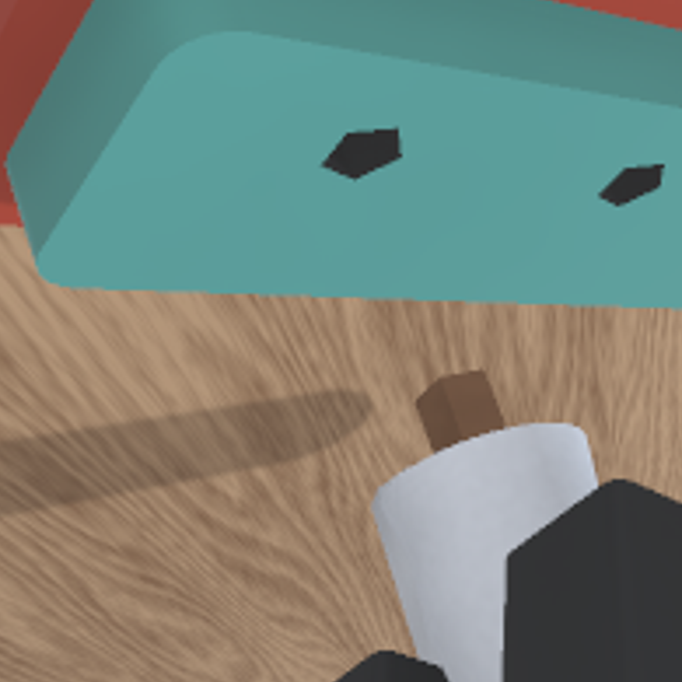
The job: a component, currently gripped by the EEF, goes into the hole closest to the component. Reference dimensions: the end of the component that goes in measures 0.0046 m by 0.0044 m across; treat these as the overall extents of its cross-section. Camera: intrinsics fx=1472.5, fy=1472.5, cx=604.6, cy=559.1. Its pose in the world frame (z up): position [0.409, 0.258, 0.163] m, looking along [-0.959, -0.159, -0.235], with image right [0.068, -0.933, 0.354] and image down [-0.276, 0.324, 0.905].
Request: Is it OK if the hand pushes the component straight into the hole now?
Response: Yes. It's lined up and straight, so slide it straight in.

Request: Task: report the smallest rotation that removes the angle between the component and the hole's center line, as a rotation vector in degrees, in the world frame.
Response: [0, 0, 0]

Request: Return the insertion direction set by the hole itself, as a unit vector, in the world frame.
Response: [0.00, 0.00, -1.00]

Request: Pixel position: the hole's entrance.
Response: (364, 153)

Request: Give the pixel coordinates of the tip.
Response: (452, 387)

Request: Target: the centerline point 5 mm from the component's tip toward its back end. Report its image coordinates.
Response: (480, 462)

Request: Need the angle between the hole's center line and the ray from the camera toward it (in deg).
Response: 59°

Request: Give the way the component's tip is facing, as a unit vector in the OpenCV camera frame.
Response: [-0.35, -0.91, 0.23]

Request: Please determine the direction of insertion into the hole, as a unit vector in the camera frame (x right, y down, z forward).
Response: [-0.35, -0.91, 0.23]

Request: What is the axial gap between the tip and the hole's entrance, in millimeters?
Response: 16.6 mm

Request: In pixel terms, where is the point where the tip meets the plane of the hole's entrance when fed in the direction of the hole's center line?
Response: (364, 153)

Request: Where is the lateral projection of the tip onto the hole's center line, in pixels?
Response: (452, 387)
